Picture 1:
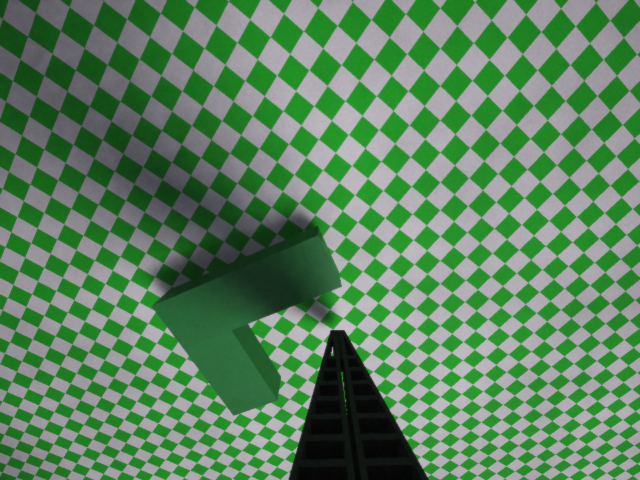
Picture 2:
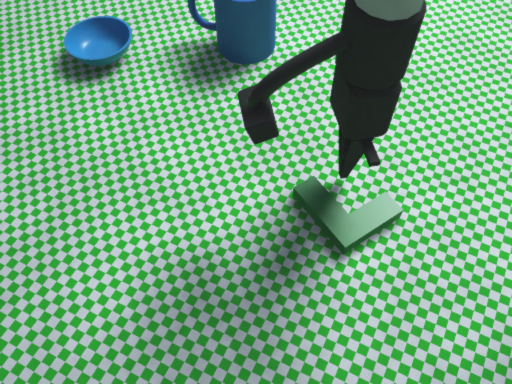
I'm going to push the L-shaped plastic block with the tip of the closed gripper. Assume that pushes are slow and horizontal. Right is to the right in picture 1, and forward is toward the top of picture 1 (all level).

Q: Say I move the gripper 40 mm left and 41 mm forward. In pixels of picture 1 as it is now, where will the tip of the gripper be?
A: (252, 263)

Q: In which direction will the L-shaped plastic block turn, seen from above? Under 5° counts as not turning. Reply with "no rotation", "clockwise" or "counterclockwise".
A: counterclockwise
